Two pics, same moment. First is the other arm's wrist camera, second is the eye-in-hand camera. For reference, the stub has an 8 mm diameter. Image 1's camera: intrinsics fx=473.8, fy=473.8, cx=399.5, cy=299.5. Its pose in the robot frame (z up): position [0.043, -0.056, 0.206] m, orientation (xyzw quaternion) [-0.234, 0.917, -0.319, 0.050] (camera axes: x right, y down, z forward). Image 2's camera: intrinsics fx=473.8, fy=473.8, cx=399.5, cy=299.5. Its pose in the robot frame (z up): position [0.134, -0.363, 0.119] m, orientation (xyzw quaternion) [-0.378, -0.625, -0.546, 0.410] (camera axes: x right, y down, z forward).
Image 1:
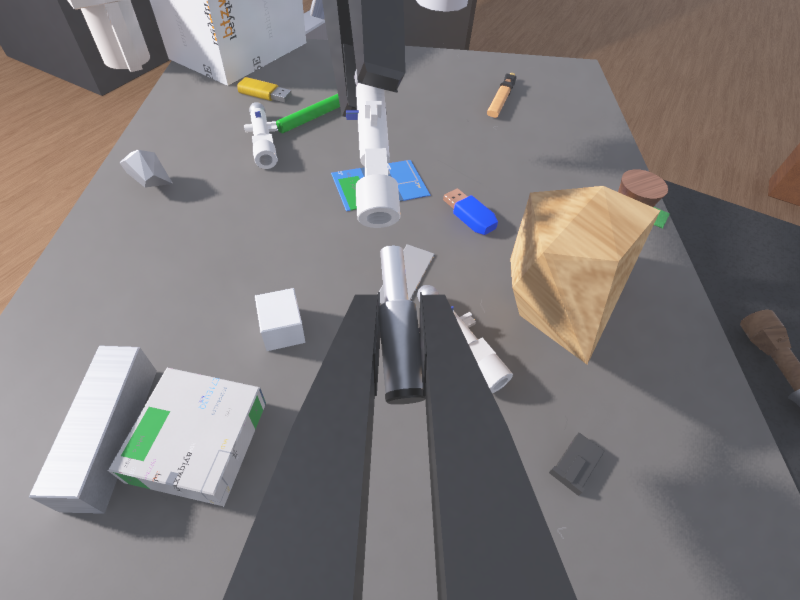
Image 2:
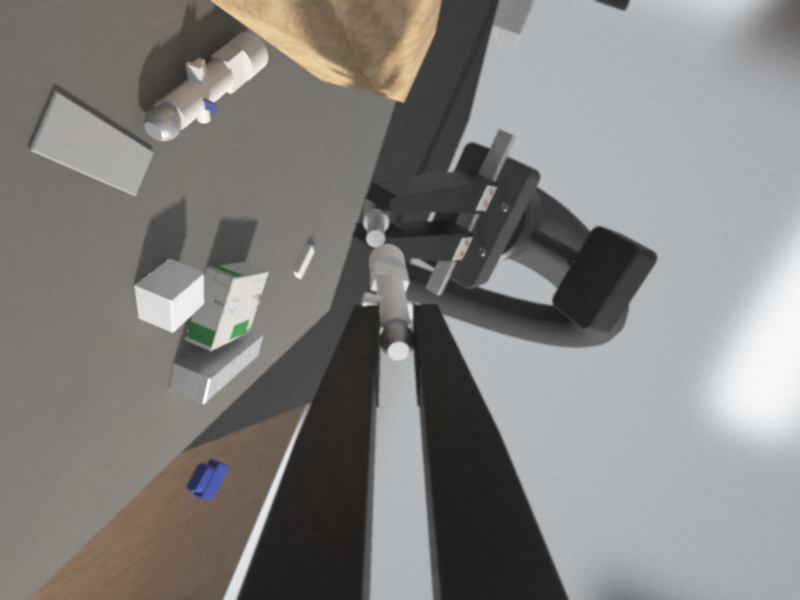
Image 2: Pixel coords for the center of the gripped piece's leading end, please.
(386, 259)
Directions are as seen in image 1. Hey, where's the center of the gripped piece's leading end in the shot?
(379, 218)
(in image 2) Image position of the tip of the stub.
(375, 238)
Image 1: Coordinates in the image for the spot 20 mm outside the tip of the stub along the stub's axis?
(386, 202)
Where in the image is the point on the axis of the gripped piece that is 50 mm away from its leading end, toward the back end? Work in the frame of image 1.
(371, 100)
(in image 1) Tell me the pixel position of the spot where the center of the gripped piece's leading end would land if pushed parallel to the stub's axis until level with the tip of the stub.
(381, 243)
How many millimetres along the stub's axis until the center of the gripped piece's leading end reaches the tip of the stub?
9.7 mm
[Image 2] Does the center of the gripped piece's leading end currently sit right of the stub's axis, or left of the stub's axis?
right
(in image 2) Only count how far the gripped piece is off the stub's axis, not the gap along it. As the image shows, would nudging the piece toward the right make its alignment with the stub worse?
Yes
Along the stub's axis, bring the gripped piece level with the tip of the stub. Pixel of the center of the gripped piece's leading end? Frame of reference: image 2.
(386, 250)
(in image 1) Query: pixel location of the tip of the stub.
(391, 251)
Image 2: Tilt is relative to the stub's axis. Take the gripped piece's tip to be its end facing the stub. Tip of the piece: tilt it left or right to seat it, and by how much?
Right by 3°
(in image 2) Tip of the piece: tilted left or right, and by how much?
Left by 3°
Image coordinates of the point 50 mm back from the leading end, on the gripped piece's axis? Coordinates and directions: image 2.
(394, 323)
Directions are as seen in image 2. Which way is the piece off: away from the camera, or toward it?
away
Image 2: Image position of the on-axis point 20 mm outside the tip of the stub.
(375, 258)
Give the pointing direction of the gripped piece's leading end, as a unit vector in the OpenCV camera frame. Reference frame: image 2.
[-0.08, -0.50, 0.86]
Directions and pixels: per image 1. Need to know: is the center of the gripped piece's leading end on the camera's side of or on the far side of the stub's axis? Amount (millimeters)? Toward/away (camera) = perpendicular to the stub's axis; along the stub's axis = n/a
camera's side, 6.5 mm
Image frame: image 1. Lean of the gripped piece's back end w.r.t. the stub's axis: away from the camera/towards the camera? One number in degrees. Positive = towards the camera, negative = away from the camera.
2
